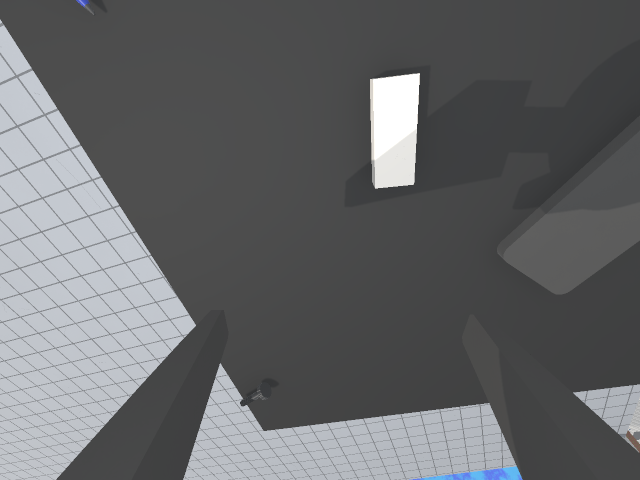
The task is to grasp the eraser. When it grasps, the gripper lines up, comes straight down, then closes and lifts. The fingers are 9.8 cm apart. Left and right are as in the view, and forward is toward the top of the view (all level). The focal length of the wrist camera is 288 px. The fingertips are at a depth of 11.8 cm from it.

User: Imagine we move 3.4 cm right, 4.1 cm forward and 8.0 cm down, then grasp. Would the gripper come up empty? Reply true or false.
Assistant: false
